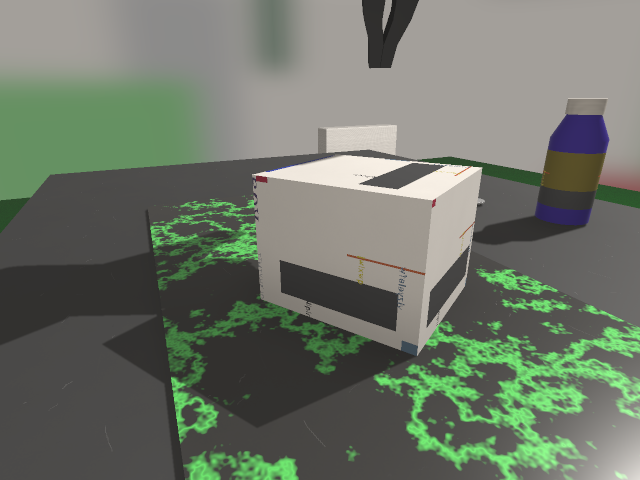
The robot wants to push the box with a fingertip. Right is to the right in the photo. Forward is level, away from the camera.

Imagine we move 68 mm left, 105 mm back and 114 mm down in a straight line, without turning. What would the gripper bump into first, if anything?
The box
